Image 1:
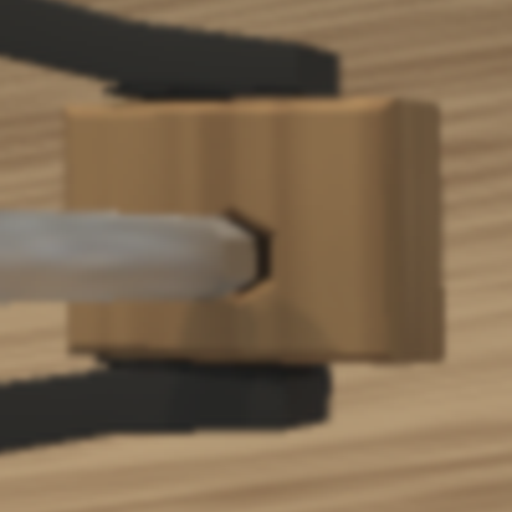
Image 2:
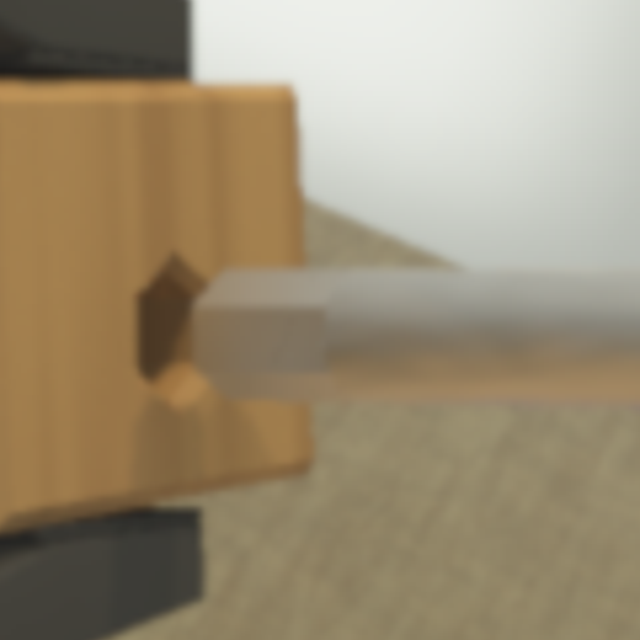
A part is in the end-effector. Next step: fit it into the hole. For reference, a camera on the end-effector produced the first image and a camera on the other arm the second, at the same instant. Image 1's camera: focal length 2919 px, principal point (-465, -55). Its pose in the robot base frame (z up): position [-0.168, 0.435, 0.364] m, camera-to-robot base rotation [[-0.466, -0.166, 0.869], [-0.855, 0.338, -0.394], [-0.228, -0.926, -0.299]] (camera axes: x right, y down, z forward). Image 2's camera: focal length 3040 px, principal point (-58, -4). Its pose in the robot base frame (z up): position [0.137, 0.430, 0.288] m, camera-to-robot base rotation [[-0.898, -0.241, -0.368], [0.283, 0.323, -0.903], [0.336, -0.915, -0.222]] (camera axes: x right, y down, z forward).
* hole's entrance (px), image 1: (233, 257)
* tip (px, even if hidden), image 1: (223, 257)
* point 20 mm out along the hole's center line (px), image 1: (160, 257)
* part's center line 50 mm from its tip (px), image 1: (18, 256)
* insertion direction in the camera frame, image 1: [0.55, 0.09, 0.83]
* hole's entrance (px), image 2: (177, 334)
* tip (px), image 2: (219, 335)
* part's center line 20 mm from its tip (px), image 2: (509, 337)
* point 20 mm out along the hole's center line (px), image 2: (461, 336)
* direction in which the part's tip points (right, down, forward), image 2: [-0.78, 0.06, 0.62]
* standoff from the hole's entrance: 3.1 mm
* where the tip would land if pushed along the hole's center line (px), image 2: (178, 335)
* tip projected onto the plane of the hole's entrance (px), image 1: (233, 258)
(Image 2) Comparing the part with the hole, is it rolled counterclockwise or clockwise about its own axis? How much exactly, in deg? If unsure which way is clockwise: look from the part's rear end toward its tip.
0 degrees
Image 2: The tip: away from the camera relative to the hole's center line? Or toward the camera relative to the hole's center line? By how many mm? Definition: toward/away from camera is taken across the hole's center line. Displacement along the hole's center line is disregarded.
0.0 mm
